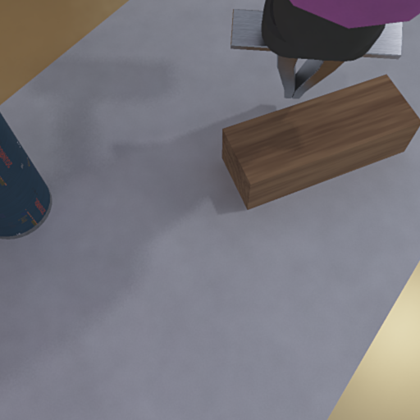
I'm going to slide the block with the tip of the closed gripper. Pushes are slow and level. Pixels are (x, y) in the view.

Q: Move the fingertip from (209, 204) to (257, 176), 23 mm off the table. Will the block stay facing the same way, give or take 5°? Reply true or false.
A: true

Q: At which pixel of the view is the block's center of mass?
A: (318, 140)

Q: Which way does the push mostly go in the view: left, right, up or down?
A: right
